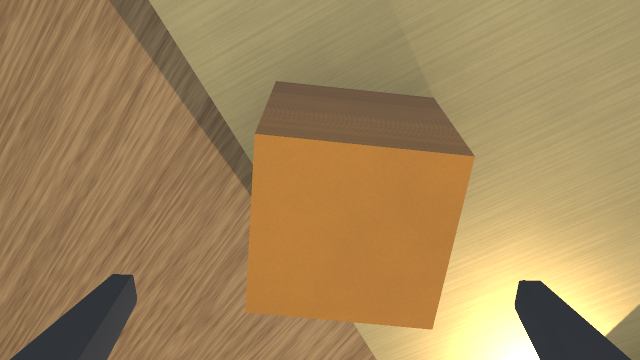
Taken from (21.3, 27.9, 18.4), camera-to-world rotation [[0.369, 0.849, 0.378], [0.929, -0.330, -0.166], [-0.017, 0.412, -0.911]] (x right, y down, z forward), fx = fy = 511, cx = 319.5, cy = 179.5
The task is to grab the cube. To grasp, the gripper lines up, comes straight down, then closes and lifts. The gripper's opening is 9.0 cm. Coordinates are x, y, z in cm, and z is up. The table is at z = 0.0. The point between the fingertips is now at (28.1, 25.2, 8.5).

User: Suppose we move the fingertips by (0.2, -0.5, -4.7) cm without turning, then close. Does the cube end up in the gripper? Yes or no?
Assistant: Yes

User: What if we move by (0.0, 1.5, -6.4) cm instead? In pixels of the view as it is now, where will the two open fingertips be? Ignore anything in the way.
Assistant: (238, 162) and (498, 165)

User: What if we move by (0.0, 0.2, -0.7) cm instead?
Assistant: (151, 269) and (515, 274)

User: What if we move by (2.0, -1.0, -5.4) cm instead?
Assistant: (193, 247) and (449, 250)

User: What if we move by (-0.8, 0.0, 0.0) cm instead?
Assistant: (117, 259) and (508, 264)

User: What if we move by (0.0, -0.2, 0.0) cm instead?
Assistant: (129, 289) and (510, 294)

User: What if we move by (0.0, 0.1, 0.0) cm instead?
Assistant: (139, 287) and (520, 292)
